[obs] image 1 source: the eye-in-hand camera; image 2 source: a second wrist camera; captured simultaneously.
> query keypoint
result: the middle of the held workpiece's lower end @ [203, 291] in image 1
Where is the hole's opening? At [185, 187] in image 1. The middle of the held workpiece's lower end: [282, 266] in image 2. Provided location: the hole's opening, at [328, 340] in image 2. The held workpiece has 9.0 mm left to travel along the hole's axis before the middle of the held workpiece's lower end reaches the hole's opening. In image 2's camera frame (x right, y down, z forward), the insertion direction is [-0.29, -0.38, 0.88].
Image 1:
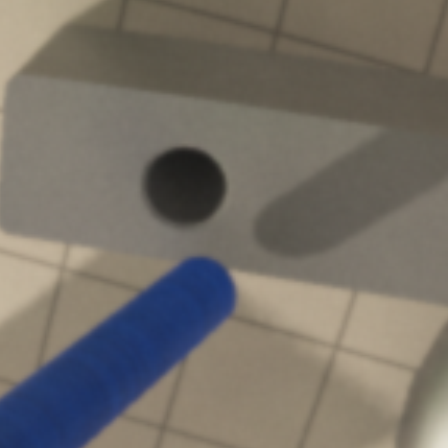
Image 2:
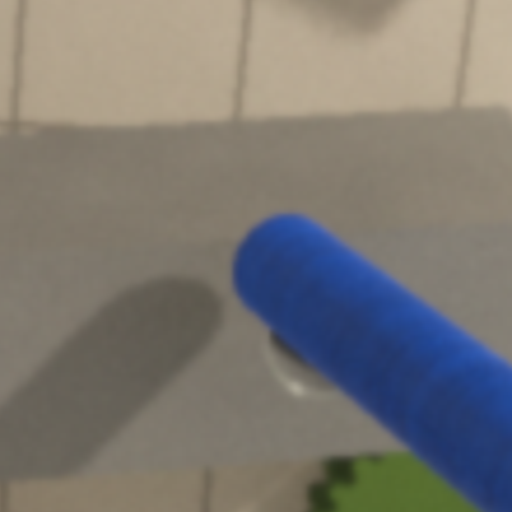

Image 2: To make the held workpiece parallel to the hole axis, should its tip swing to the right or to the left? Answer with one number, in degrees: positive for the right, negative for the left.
19
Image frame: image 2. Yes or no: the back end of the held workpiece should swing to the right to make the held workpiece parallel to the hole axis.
no
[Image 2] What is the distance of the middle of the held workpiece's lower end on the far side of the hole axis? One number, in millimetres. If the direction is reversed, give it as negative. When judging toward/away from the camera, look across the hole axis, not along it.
-13.5
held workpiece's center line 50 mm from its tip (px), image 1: [34, 429]
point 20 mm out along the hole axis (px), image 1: [172, 232]
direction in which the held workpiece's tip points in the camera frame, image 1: [0.58, -0.32, 0.75]
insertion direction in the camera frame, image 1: [0.29, -0.38, 0.88]
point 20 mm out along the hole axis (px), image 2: [350, 424]
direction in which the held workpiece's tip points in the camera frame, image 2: [-0.58, -0.32, 0.75]
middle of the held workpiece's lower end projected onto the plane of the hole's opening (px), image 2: [275, 233]
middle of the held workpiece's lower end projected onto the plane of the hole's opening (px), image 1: [208, 268]
